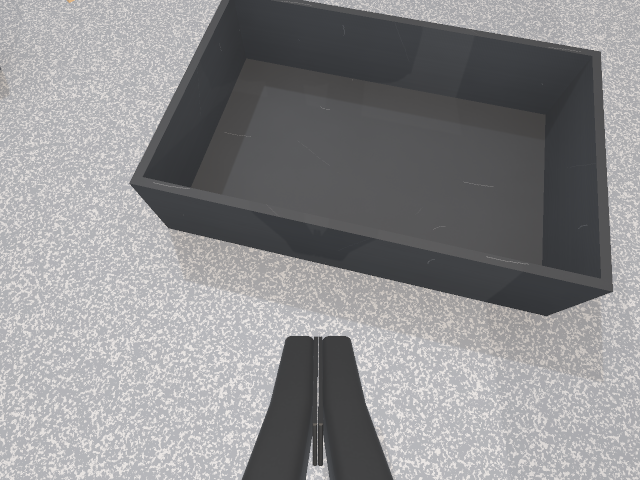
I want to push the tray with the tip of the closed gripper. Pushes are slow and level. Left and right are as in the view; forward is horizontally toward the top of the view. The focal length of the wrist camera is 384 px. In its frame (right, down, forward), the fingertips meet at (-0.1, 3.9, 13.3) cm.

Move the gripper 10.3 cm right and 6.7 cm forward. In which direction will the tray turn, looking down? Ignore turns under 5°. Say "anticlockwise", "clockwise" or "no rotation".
anticlockwise

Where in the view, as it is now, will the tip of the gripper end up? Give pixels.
(566, 185)

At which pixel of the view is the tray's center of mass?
(376, 151)

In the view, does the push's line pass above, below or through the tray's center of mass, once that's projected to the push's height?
Below it
